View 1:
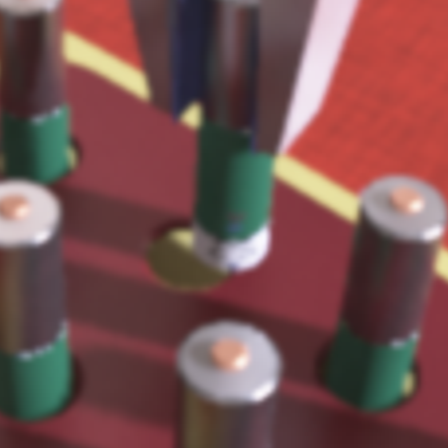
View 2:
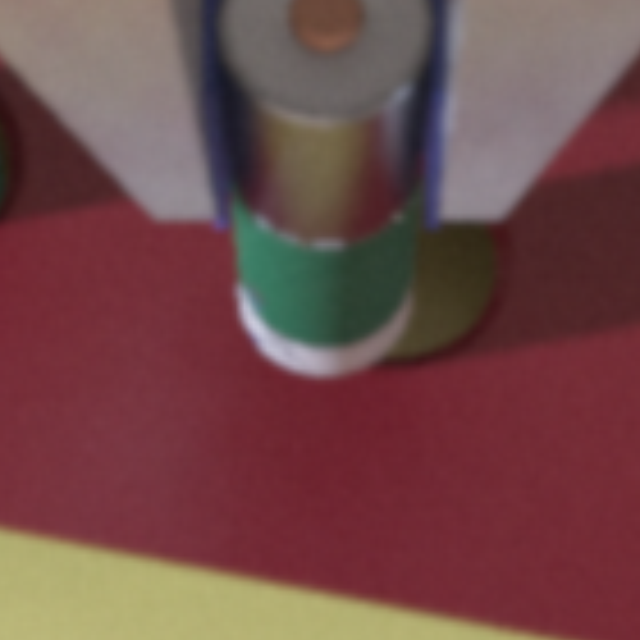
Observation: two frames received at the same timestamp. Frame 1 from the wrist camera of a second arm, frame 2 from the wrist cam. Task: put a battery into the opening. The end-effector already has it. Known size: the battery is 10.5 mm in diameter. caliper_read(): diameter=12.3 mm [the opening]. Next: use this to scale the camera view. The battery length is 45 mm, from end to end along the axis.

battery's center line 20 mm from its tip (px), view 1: (237, 136)
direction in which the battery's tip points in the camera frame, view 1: [-0.01, 0.66, 0.75]
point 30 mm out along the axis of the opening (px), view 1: (197, 85)
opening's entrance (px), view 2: (399, 256)
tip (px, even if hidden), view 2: (326, 294)
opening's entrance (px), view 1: (189, 253)
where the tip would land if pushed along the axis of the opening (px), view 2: (326, 302)
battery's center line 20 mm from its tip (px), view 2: (326, 186)
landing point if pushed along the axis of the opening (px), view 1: (227, 252)
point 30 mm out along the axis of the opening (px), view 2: (412, 80)
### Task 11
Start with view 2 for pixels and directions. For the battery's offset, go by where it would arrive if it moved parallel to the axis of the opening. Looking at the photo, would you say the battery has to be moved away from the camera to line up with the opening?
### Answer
Yes
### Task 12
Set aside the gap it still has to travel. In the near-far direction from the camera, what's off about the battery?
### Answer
It's too near the camera.
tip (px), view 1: (228, 244)
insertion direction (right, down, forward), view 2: [-0.01, 0.31, 0.95]
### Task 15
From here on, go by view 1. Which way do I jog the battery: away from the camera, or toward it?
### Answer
toward
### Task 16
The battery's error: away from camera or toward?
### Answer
Away from the camera.
